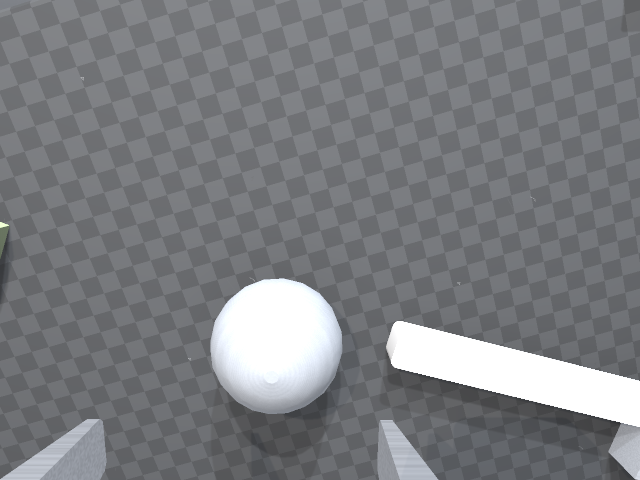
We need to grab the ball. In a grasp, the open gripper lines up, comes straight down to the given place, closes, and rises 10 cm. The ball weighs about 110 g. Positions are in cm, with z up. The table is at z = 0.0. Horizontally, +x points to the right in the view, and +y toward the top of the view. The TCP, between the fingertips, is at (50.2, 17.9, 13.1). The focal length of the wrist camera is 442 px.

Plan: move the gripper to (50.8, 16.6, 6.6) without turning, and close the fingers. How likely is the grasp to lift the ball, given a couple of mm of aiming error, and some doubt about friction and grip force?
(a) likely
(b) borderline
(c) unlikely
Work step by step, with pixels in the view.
Open fingertips: (182, 375) and (368, 376)
Their height above the table: 6.6 cm
Way in: clear.
The fingers overlap it by 0.3 cm from their tips.
They meet a corner or a slope.
That's too steep for friction to hold.
Answer: c

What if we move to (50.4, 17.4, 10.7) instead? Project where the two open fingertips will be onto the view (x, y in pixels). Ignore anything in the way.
(140, 409) and (372, 410)

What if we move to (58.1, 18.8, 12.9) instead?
(353, 408) and (619, 409)

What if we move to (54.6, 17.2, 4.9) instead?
(268, 347) and (440, 348)

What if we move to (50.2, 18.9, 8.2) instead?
(156, 342) and (361, 344)

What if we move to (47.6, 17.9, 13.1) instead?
(21, 442) and (296, 443)

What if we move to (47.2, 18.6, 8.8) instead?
(77, 356) and (290, 358)
